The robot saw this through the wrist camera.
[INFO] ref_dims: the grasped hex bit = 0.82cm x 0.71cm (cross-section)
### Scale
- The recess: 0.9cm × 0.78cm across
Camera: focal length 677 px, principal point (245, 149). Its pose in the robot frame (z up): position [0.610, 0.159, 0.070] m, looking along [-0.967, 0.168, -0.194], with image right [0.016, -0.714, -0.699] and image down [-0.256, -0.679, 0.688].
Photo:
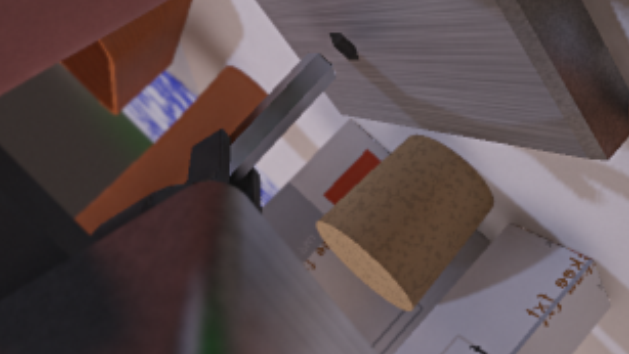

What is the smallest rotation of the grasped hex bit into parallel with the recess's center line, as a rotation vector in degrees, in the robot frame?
[-2, 1, 0]
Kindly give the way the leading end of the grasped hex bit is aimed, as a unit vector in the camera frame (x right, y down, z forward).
[0.67, -0.72, 0.17]
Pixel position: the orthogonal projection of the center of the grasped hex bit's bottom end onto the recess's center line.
(326, 63)
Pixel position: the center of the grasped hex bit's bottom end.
(323, 63)
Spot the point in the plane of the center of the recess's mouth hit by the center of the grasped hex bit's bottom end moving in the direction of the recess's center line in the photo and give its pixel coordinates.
(340, 46)
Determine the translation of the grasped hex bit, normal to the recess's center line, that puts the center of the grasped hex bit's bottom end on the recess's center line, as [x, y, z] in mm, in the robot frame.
[1.3, -0.7, 0.0]
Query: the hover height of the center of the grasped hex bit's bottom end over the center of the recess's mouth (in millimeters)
5.5 mm
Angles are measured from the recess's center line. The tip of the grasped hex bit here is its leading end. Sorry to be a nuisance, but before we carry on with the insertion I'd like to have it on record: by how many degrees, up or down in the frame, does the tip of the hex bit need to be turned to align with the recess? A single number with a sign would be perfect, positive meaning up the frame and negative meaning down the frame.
-2°
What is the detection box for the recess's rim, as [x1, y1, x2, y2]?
[329, 32, 359, 60]
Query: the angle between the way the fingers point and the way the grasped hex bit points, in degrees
60 degrees
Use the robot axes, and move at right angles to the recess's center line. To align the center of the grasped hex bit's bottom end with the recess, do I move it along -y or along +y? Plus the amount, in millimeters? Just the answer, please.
-y, 0.7 mm
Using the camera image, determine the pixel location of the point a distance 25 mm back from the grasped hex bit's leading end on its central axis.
(245, 146)
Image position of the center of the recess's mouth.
(344, 46)
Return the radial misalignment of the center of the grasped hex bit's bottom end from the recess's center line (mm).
1.5 mm
